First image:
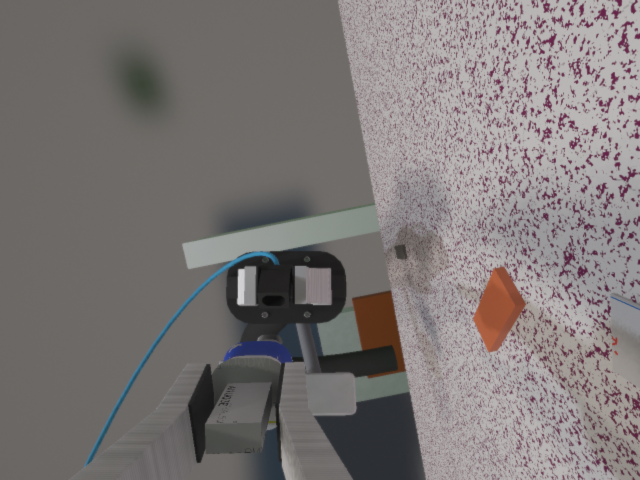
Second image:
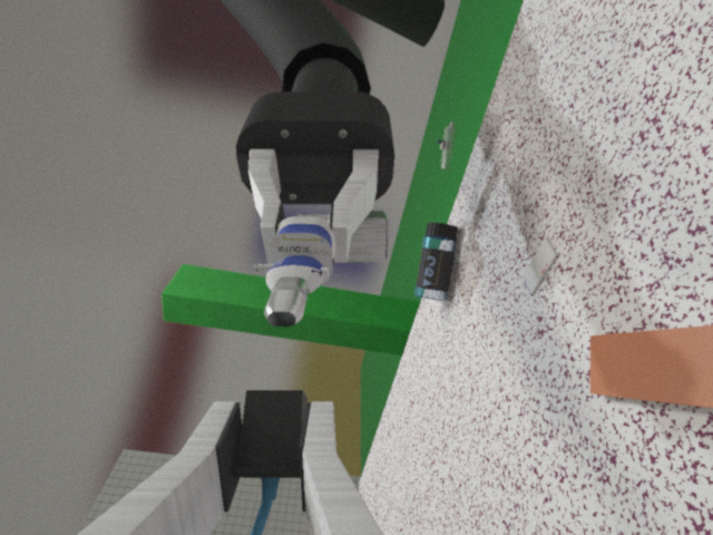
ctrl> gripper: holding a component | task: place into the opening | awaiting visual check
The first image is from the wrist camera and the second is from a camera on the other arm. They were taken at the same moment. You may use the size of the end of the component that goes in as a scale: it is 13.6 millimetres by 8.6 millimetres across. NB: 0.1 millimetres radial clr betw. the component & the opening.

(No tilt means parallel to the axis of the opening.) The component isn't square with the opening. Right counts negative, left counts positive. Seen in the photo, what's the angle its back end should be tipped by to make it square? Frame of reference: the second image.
7°

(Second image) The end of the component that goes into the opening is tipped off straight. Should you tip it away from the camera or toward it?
away

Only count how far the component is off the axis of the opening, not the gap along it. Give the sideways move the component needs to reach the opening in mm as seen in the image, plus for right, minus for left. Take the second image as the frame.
+1.0 mm

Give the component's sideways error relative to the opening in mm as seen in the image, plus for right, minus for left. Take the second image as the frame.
-1.0 mm

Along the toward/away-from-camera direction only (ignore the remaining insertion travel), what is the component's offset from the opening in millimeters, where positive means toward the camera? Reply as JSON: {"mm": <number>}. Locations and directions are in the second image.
{"mm": 5.8}

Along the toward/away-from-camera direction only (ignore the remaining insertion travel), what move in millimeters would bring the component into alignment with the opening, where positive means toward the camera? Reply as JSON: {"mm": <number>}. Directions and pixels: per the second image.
{"mm": -5.8}

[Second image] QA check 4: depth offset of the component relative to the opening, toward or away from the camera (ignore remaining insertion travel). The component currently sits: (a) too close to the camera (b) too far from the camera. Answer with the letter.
a
